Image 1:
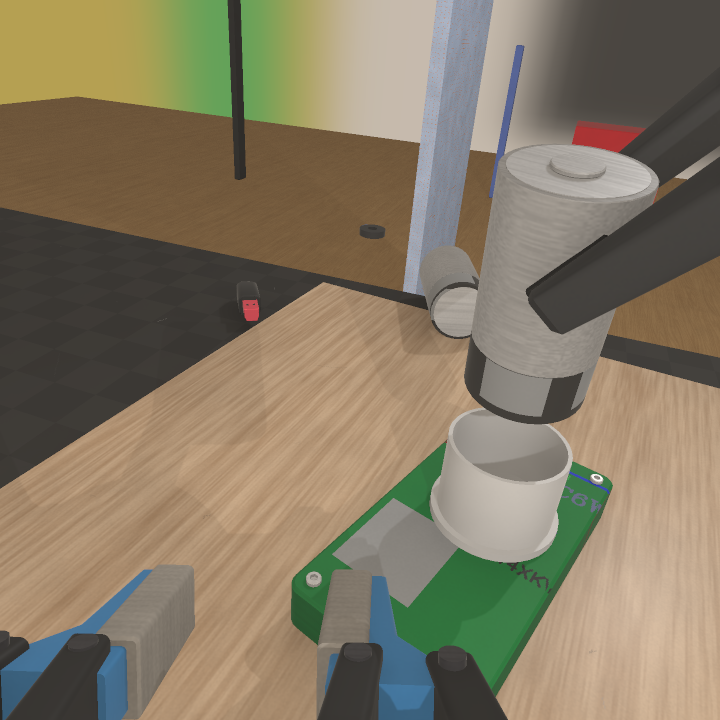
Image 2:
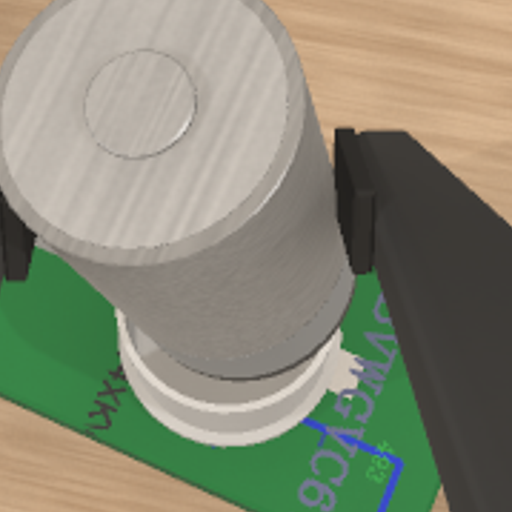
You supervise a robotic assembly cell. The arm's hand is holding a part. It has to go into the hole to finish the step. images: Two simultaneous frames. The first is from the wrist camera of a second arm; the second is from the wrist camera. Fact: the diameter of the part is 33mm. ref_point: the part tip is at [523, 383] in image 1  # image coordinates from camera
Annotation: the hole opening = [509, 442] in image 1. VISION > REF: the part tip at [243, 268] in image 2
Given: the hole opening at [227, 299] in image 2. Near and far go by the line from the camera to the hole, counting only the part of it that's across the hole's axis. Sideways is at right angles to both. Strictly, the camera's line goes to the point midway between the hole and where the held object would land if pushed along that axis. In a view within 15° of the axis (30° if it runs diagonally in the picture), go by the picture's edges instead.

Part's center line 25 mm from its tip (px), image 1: [541, 309]
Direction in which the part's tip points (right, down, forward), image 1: [-0.01, 0.77, 0.63]
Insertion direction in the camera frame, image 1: [-0.07, 0.86, 0.51]
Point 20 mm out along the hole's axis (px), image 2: [225, 268]
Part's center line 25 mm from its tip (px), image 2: [210, 216]
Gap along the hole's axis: 19 mm
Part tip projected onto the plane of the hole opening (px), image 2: [243, 298]
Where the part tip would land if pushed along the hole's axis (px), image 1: [509, 437]
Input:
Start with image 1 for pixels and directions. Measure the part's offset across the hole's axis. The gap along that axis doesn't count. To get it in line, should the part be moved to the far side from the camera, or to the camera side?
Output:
To the camera side, 3 mm.
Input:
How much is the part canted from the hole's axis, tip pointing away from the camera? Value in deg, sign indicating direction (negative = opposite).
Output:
9.6
